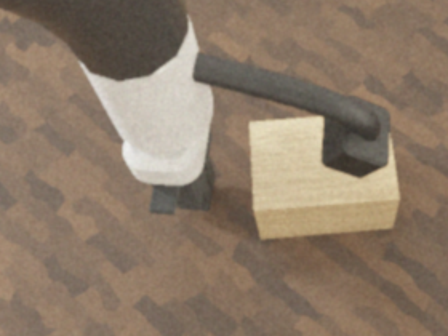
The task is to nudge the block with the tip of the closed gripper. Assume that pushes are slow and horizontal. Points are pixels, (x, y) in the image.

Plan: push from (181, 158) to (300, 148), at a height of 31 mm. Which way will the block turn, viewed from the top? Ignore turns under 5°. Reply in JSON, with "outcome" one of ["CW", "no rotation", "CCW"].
{"outcome": "CW"}
